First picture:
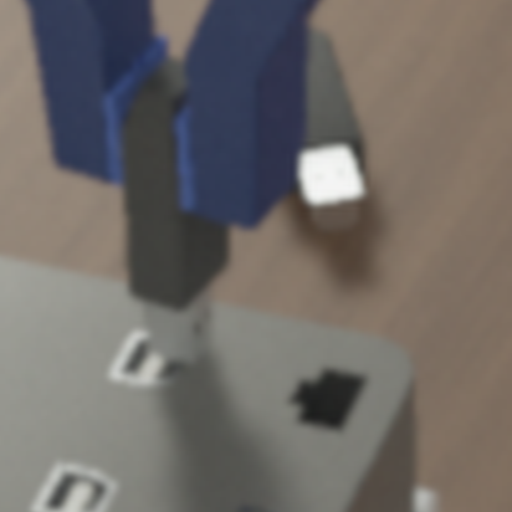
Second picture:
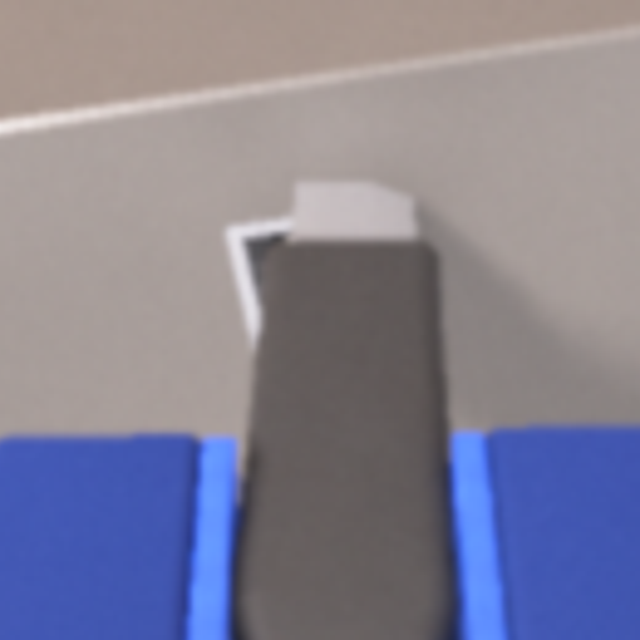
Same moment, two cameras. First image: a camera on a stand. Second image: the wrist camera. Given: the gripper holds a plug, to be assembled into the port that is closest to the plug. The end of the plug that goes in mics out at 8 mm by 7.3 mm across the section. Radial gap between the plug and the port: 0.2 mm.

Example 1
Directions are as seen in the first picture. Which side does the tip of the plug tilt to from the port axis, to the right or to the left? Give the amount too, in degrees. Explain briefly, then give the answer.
Tip at [181, 346]
30 mm back along its center line: [175, 176]
If it were straight, that would be at [170, 189]
The difference has a component of 6.3 px to the right
At about 7.11 px/mm, that's 6.3 / 7.11 = 0.9 mm
Its back end leans asin(0.9 / 30) = 2° that way, so its tip points to the left
=> 2° left
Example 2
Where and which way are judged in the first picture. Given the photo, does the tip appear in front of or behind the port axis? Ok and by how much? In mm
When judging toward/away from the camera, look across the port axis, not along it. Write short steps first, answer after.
The first picture: tip at [181, 346], port at [152, 360]
The second picture: tip at [355, 236], port at [313, 281]
Let g be the gap along the axis, d the offset away from the first picture's camera, and s the offset to the right in the first picture
s ≈ 4.4 mm
In the first picture it looks 1.6 mm out along the axis: 0.74 g + 0.67 d = 1.6
In the second picture it looks -2.8 mm out along the axis: 0.61 g - 0.66 d - 0.45 s = -2.8
Solving: g = 0.6 mm, d = 1.8 mm
=> 1.8 mm behind
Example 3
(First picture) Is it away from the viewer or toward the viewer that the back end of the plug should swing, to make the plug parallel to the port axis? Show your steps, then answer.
If it were straight, the plug would be seen about 48° from end-on
It's seen about 53° from end-on
Its back end leans 53 - 48 = 5° away from the viewer, so its tip points toward the viewer
=> toward
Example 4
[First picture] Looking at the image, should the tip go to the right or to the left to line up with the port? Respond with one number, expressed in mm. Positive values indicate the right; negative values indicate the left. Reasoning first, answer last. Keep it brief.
Tip at [181, 346], port at [152, 360]
Gap along the axis ≈ 0.6 mm
Pushed straight in, it lands at [182, 349]
Its miss has a component of 30.4 px to the right
Scale that way ≈ 6.9 px/mm
Offset = 30.4 / 6.9 = 4.4 mm
=> -4.4
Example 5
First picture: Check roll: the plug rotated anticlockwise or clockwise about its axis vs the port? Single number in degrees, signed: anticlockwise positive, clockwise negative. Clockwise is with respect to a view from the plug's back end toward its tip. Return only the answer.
-9
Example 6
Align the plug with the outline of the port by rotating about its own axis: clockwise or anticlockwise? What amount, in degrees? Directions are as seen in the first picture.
9° anticlockwise
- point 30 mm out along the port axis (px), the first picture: [140, 203]
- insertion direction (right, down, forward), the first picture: [0.11, 0.69, 0.71]
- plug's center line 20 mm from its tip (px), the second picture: [351, 432]
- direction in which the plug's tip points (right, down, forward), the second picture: [0.01, -0.34, 0.94]
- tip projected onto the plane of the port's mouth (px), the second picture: [355, 230]
